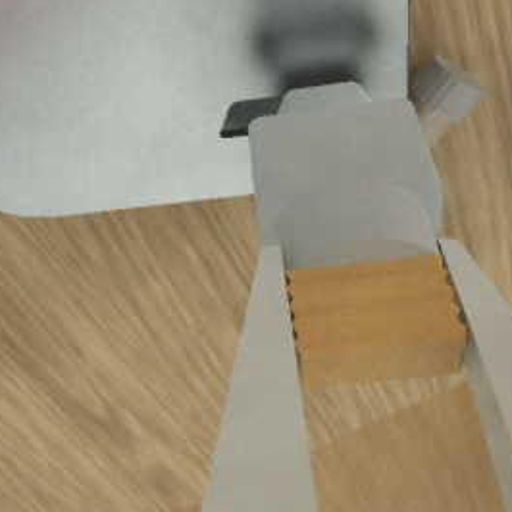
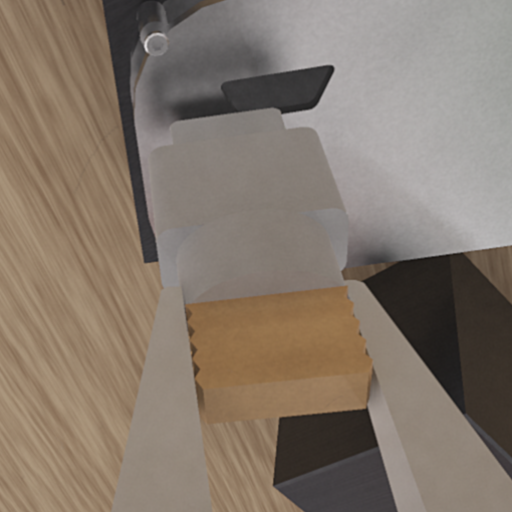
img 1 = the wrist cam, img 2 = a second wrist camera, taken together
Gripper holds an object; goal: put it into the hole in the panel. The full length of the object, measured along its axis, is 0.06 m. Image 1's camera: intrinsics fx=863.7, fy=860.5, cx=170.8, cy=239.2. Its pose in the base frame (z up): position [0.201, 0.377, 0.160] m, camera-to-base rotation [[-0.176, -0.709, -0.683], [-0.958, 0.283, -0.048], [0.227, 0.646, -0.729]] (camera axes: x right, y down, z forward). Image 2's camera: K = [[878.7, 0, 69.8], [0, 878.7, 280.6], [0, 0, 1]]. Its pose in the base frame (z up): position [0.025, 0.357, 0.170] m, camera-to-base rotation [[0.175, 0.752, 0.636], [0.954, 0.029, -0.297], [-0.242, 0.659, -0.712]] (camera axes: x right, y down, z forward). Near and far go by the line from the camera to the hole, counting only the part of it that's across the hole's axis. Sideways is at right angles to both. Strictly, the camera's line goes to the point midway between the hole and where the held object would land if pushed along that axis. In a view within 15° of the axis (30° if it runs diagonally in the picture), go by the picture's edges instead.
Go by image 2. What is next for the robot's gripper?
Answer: Shift the object 10.5 mm right and 1.4 mm toward the camera. Then slide it straight in.
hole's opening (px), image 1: (268, 115)
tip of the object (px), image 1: (322, 102)
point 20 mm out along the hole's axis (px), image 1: (275, 184)
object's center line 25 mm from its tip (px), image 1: (342, 190)
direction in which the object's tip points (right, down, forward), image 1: [0.01, -0.67, 0.74]
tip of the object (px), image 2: (225, 132)
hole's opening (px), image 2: (277, 94)
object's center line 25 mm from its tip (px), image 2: (245, 221)
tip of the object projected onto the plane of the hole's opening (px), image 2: (222, 122)
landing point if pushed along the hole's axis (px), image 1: (320, 91)
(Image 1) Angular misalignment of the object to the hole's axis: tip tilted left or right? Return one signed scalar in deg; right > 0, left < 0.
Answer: -1
